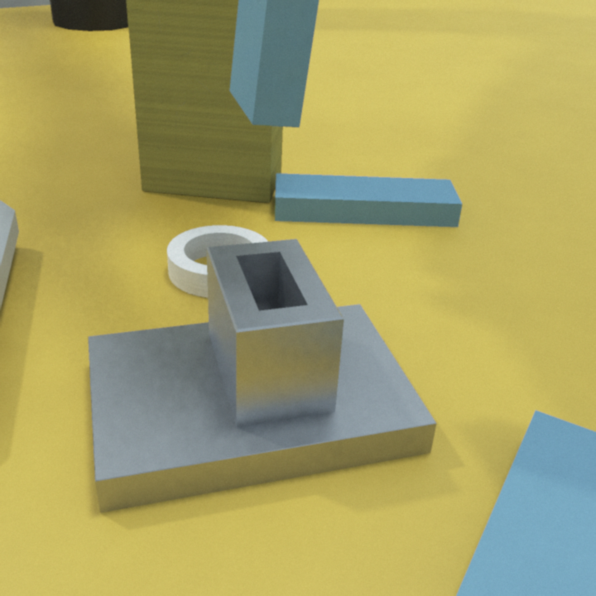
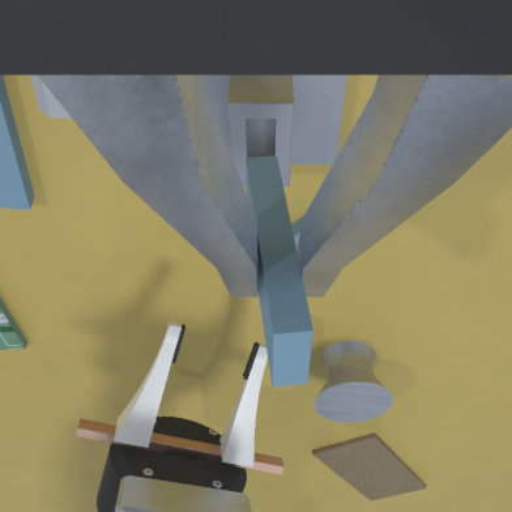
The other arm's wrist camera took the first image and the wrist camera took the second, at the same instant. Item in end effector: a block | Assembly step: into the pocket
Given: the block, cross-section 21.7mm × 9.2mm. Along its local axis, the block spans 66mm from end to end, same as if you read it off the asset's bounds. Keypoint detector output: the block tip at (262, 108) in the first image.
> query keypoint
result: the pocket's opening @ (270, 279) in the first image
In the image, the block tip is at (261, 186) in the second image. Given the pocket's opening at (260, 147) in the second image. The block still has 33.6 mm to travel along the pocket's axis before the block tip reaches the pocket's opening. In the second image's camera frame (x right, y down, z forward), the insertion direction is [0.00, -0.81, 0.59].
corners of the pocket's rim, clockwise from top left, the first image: (236, 255), (279, 251), (308, 305), (258, 310)
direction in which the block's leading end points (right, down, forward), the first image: [-0.15, 0.85, 0.50]
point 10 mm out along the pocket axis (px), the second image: (260, 165)
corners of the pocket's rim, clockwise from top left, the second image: (245, 118), (276, 118), (274, 174), (247, 174)
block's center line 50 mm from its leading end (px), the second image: (282, 310)
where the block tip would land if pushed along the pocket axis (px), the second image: (261, 122)
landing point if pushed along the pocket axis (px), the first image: (260, 256)
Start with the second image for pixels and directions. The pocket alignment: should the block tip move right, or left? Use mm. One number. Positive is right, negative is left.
-0.1
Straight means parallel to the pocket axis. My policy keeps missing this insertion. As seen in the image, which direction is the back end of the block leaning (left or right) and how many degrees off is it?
Right, 6 degrees
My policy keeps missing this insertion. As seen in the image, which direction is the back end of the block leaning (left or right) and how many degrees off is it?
Right, 6 degrees
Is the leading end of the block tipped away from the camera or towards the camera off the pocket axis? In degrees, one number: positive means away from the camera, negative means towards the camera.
0
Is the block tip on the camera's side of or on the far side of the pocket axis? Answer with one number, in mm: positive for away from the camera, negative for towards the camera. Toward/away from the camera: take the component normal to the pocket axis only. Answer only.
-9.9
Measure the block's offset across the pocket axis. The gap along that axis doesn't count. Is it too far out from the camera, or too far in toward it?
Too far in toward the camera, 9.9 mm.
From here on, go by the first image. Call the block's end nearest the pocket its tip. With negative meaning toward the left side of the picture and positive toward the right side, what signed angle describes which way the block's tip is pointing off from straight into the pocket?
-6°
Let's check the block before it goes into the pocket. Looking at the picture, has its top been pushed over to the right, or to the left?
Right
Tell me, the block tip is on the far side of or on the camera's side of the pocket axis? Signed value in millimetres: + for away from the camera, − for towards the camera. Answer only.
+9.6
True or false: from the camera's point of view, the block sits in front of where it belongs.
False
